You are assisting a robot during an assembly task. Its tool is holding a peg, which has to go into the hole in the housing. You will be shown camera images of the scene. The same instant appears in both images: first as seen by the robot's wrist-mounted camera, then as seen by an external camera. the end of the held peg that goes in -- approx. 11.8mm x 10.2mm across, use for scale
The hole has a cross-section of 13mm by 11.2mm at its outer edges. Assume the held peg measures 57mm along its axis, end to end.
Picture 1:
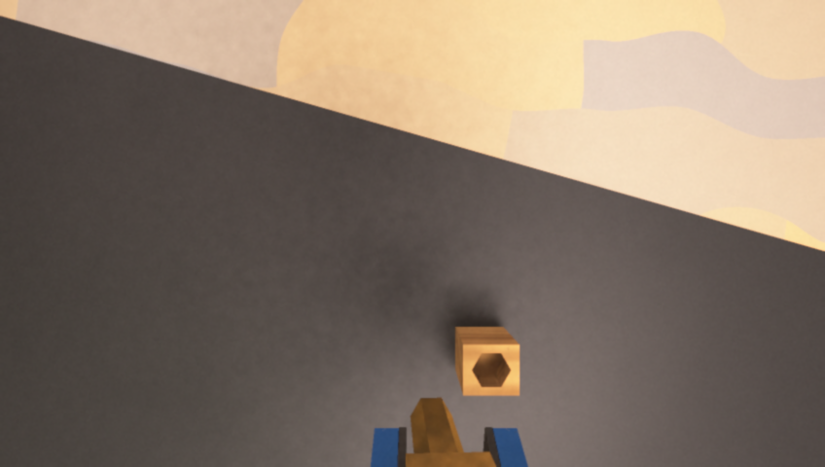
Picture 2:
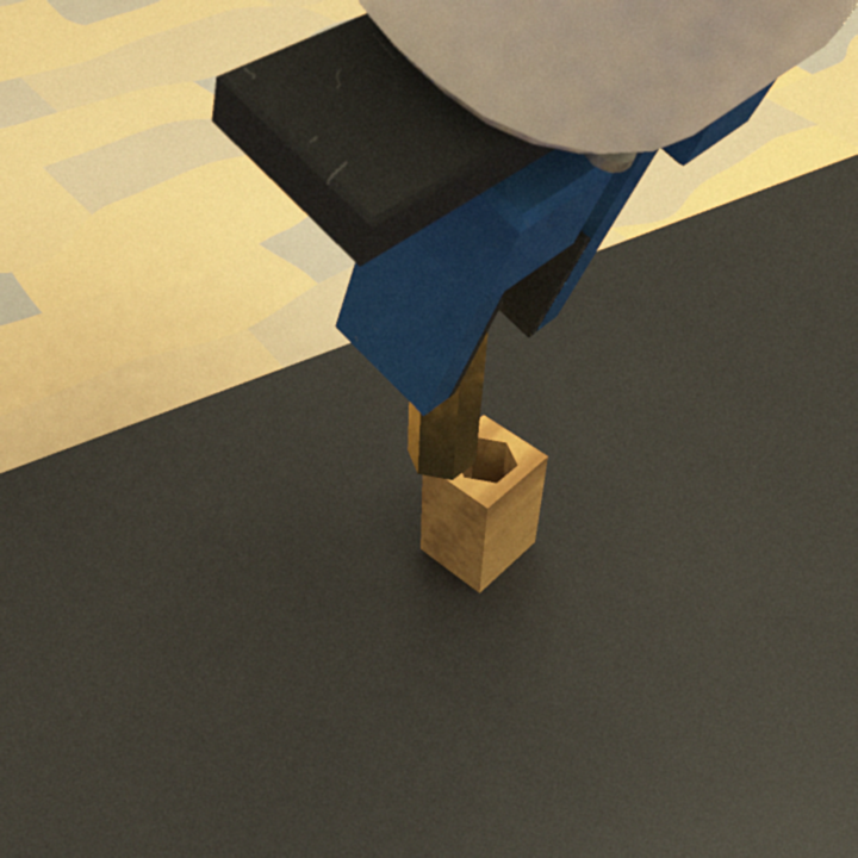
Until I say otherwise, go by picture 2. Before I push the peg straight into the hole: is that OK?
No. Swing the peg's rear end 3 degrees towards the camera, pivoting on its tip. Move the peg 0.80 cm right and 2.01 cm away from the camera. Then guide it straight in.
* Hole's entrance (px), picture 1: [491, 370]
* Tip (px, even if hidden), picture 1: [430, 415]
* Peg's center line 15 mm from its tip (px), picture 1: [435, 438]
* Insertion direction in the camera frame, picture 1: [0.00, -0.01, 1.00]
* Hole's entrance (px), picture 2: [485, 459]
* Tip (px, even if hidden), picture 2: [441, 458]
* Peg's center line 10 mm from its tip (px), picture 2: [444, 414]
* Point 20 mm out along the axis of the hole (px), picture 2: [492, 386]
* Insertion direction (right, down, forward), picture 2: [-0.02, 0.70, 0.71]
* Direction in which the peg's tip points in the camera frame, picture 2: [-0.04, 0.73, 0.68]
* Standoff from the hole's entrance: 2.13 cm
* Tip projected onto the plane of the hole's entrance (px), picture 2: [438, 536]
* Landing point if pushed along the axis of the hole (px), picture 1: [428, 388]
